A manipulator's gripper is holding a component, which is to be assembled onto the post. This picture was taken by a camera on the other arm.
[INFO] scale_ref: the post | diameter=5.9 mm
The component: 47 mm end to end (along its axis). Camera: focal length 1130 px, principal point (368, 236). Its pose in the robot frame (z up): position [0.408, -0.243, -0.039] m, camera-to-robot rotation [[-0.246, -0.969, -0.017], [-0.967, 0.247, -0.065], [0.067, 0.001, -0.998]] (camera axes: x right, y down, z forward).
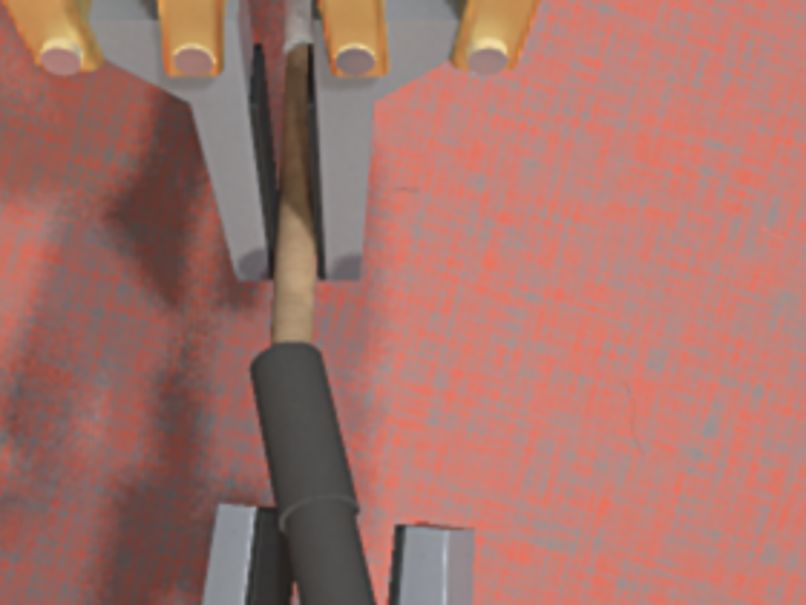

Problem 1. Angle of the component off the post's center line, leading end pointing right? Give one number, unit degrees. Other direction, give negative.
-12
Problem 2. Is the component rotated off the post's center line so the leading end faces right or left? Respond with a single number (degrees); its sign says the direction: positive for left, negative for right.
+12
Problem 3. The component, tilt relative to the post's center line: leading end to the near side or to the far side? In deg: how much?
far side, 9 degrees
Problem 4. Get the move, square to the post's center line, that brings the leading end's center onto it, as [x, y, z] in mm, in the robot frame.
[-1.0, -0.4, -1.3]
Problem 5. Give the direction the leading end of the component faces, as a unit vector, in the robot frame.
[0.74, -0.01, -0.67]
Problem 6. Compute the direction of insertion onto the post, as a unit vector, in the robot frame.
[0.79, -0.24, -0.56]
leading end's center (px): (286, 363)
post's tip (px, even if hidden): (291, 349)
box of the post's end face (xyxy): [276, 342, 305, 355]
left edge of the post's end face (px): (276, 348)
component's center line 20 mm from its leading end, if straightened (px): (279, 505)
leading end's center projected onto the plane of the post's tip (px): (287, 343)
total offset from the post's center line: 2 mm
